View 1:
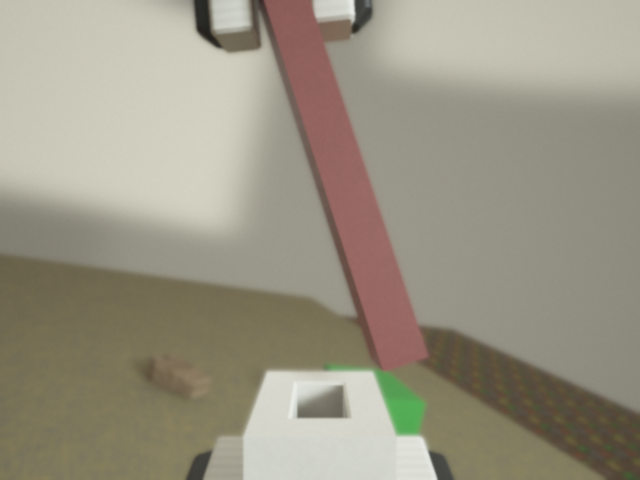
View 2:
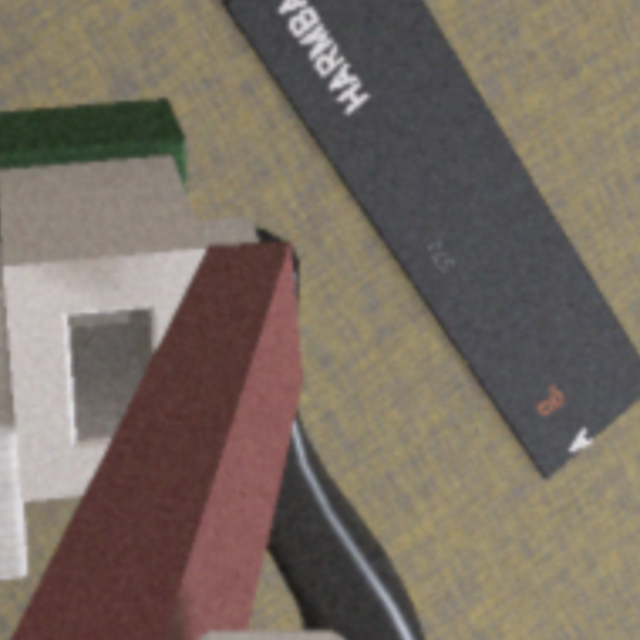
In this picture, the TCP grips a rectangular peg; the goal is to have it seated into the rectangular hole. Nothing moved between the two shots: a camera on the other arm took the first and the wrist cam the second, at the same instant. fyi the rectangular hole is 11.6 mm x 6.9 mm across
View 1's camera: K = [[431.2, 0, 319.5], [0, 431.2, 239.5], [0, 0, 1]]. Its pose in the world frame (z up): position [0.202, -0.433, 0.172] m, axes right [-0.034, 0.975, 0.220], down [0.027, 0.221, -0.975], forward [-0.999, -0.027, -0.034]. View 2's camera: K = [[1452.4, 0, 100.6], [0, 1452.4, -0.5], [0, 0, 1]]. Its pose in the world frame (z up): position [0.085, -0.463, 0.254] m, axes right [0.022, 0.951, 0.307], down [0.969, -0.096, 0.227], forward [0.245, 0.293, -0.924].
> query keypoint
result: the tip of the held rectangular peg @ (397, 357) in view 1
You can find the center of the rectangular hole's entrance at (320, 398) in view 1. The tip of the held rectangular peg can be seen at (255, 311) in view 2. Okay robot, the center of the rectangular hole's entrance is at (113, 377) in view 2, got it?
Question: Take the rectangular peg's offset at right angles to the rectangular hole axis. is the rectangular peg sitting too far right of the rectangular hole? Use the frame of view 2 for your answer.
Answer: yes
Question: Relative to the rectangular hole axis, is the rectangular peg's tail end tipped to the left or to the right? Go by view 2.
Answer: Left
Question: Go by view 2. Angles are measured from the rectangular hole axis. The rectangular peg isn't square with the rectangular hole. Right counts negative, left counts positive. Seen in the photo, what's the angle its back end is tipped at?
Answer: 15.3°
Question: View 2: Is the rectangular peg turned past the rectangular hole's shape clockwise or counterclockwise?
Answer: counterclockwise
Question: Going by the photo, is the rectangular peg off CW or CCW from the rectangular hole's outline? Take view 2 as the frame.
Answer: It's off 3.4° CCW.
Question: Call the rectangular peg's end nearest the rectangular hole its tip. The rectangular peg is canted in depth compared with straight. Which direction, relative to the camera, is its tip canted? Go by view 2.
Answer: Away from the camera
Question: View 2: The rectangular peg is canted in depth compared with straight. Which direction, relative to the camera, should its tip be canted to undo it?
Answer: Toward the camera
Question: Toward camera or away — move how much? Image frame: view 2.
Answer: 3.7 mm away from the camera.
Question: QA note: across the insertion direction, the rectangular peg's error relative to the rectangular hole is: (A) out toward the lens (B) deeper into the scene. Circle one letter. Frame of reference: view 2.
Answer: A
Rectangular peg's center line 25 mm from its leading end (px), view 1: (345, 200)
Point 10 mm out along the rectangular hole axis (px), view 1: (320, 323)
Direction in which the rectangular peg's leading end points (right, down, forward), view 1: [0.30, 0.95, -0.10]
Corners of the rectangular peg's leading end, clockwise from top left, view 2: (208, 244), (290, 241), (303, 378), (222, 380)
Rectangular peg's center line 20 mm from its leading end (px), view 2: (221, 413)
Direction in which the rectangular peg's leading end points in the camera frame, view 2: [0.22, -0.13, 0.97]
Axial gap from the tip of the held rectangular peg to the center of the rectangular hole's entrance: 3.4 mm
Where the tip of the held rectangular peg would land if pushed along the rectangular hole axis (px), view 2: (247, 292)
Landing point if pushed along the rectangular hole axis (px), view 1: (397, 380)
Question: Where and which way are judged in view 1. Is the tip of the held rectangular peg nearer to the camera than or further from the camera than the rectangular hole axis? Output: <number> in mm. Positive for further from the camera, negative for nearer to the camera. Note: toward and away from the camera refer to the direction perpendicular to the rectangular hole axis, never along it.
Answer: 7.6
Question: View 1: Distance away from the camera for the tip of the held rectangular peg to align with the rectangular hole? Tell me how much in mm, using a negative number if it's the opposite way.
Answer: -7.6
